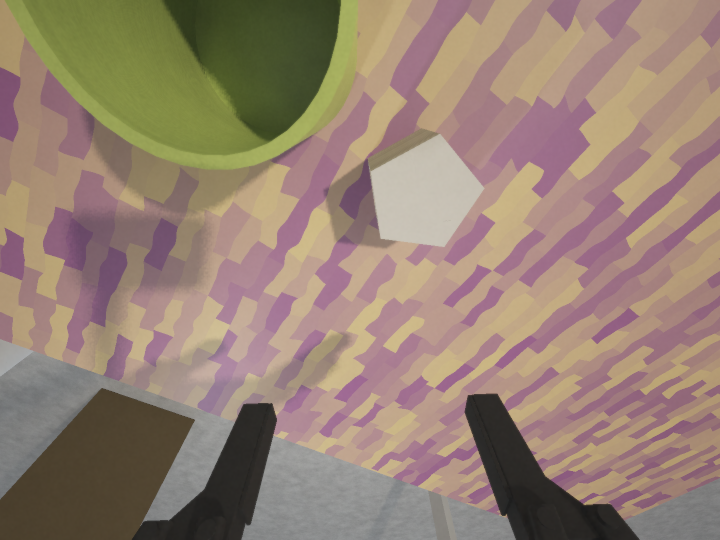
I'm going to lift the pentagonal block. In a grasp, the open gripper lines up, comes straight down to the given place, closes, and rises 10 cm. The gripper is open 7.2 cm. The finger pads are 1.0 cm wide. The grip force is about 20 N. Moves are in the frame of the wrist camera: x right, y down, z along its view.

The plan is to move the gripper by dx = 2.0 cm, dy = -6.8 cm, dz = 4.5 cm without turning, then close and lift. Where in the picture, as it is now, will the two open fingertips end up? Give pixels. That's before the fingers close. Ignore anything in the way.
(337, 243) and (473, 236)

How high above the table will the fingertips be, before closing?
1.7 cm

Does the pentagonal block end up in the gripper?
No

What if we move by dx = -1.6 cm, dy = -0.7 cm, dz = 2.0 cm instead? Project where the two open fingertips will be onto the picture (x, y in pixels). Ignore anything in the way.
(251, 373) and (412, 366)

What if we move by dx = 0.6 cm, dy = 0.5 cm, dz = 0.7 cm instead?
(295, 415) and (474, 408)
